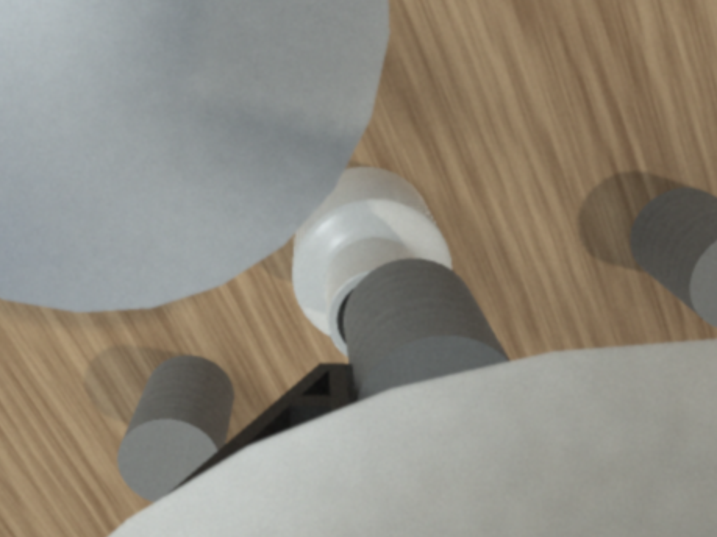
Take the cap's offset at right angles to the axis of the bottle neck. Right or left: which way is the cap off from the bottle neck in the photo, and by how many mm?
Right, 5 mm
